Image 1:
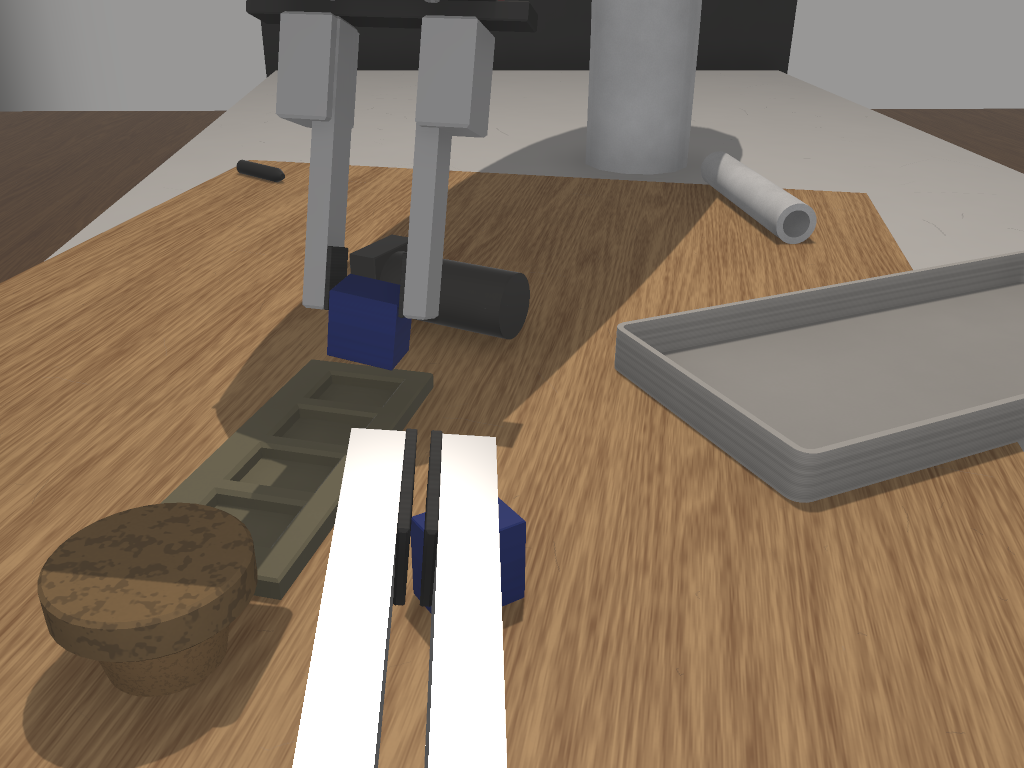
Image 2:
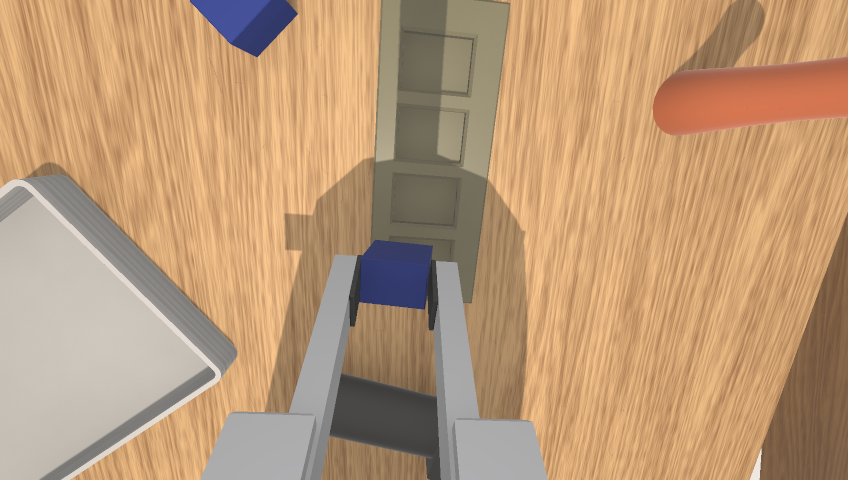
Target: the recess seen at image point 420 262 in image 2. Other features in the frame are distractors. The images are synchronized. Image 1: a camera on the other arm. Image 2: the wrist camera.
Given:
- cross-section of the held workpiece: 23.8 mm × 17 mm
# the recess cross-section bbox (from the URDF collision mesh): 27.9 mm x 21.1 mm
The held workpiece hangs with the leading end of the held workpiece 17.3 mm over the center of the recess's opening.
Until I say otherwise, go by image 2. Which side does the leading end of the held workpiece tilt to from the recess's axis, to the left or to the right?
right
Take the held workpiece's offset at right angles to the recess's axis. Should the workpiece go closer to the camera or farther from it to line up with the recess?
Farther
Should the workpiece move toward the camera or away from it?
away
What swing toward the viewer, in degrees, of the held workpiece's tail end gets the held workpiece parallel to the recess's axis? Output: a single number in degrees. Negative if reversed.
-1
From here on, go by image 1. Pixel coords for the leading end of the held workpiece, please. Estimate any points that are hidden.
(368,353)
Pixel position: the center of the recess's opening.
(355,388)
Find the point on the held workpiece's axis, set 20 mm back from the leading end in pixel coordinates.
(371,301)
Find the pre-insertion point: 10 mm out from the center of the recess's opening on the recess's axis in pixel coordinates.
(353,363)
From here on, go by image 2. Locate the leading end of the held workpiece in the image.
(402,262)
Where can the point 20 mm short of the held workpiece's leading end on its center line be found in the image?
(395,279)
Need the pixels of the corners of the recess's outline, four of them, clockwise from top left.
(391,238), (452,242), (447,284), (388,281)
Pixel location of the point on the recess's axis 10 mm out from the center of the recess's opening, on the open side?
(421,269)
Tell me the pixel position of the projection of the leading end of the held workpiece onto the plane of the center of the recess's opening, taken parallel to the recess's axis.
(402,249)
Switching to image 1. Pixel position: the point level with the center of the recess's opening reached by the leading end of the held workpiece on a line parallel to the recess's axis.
(371,397)
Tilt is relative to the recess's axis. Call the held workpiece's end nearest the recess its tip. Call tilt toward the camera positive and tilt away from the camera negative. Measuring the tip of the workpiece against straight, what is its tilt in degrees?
-3°
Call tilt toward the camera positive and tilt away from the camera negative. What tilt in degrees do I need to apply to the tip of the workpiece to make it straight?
+3°
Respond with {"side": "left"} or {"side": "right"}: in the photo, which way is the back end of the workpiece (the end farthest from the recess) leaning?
{"side": "right"}
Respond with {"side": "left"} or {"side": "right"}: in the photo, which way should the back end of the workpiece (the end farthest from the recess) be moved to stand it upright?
{"side": "left"}
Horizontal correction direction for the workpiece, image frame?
left
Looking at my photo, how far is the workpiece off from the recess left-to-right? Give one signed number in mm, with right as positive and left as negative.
+6 mm
